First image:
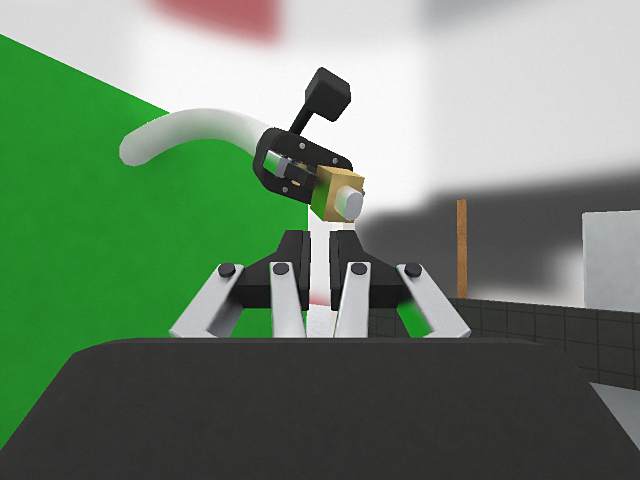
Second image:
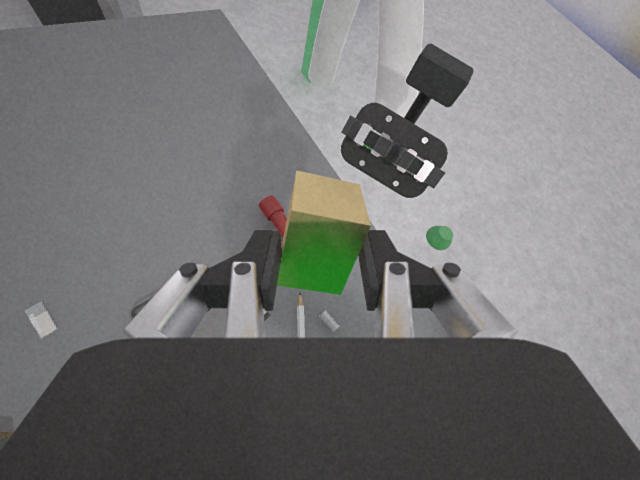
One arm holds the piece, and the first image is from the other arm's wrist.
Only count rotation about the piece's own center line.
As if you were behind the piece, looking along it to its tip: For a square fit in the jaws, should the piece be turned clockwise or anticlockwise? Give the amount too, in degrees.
13° anticlockwise
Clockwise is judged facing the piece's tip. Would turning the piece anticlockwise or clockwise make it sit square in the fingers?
Clockwise
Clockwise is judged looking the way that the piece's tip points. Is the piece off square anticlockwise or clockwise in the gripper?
Clockwise
